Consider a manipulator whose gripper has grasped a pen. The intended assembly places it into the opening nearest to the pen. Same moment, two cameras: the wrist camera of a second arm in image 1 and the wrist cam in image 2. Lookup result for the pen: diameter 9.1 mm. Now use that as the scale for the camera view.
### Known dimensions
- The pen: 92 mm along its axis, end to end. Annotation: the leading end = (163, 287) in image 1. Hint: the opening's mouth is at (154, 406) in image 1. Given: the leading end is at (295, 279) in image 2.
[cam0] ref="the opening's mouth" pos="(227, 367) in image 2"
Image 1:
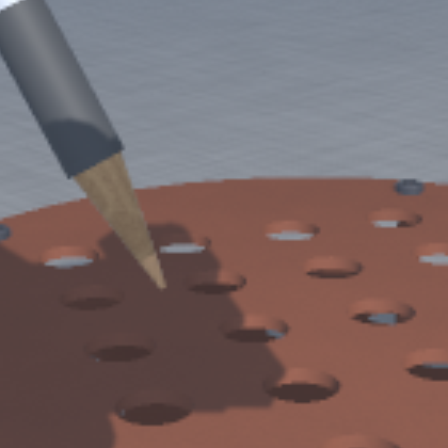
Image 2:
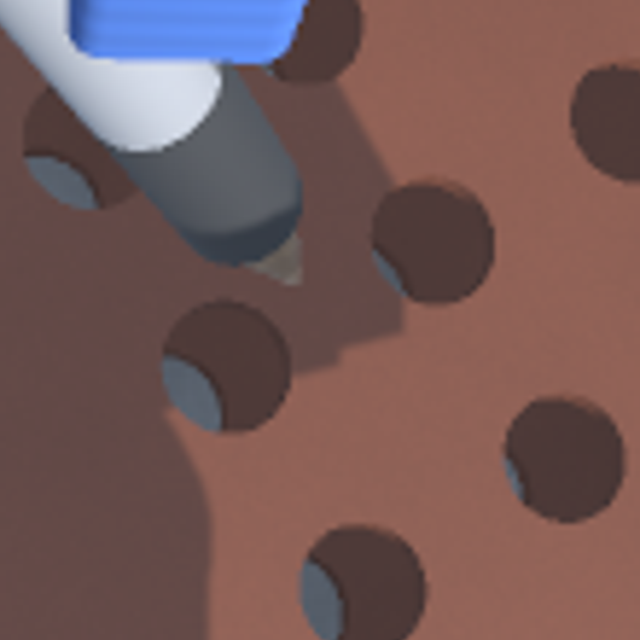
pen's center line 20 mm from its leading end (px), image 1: (96, 164)
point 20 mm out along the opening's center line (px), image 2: (297, 314)
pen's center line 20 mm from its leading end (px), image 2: (239, 202)
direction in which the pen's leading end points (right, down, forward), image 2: [0.29, 0.10, 0.95]
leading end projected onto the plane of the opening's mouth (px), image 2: (235, 327)
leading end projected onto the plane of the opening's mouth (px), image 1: (166, 397)

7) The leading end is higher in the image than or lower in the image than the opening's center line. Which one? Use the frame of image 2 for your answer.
higher

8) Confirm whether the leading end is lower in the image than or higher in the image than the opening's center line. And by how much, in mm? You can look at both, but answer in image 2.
3.5 mm higher

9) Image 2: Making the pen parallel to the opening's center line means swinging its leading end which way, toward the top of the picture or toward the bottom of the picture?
up

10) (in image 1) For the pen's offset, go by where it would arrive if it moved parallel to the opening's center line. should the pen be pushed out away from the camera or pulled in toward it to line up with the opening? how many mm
pulled in toward the camera, 3.0 mm
